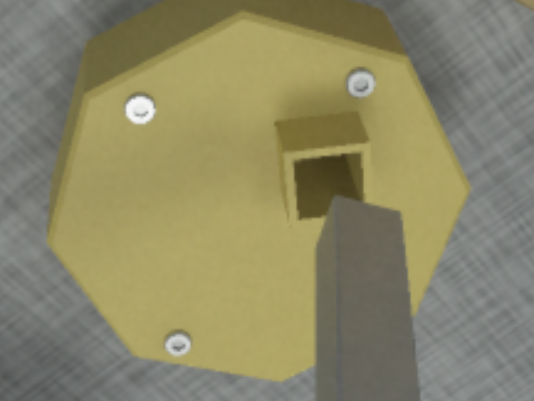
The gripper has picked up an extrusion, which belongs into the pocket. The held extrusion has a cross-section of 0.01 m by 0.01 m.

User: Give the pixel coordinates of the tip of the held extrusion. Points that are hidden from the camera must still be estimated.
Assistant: [358, 232]

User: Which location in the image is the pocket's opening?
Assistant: [329, 186]

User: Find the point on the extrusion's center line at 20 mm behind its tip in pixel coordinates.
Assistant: [362, 320]

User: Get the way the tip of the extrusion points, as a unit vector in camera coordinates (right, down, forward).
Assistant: [-0.03, -0.59, 0.80]

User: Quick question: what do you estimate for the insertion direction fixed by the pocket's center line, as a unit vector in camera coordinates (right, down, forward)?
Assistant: [-0.18, -0.55, 0.82]

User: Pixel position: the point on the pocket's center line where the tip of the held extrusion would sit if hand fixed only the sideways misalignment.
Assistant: [359, 280]

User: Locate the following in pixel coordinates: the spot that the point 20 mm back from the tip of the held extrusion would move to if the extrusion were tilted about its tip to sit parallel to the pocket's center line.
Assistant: [385, 313]

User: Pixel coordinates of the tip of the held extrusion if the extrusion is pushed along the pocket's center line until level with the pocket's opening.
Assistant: [327, 141]

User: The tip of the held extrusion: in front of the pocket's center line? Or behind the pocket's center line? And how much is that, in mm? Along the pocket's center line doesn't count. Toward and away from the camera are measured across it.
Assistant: 7.9 mm in front

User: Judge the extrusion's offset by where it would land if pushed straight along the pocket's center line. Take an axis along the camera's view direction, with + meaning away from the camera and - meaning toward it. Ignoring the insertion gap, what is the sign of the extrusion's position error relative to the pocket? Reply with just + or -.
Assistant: -

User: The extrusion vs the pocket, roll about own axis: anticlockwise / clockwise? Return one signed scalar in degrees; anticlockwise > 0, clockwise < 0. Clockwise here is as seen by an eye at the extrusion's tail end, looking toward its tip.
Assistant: -19.7

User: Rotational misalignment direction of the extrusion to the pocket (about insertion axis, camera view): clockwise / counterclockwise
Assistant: clockwise

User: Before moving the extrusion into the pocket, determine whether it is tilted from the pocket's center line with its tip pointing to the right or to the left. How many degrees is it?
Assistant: 8.7° right

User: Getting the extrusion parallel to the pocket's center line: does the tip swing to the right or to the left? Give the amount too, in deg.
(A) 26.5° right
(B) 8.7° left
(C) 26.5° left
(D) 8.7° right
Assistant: B

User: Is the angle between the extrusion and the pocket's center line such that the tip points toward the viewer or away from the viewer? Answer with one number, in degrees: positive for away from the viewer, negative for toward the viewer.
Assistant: -0.5

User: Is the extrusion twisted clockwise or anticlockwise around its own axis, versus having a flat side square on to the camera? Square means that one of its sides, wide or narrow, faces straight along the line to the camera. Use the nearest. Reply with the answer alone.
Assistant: Clockwise

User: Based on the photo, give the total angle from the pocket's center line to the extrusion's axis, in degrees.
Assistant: 8.7
